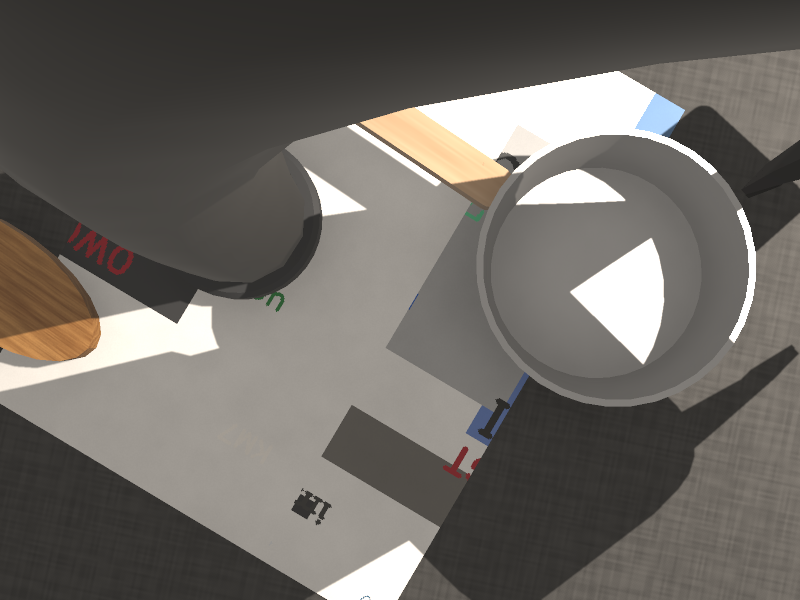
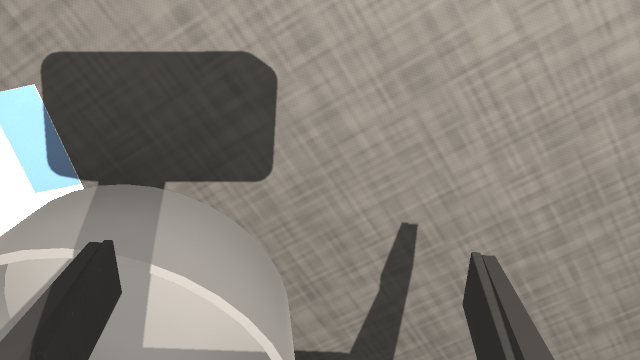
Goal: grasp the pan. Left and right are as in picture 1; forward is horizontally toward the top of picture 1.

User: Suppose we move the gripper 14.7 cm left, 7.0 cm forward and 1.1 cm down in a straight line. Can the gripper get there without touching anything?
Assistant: Yes.
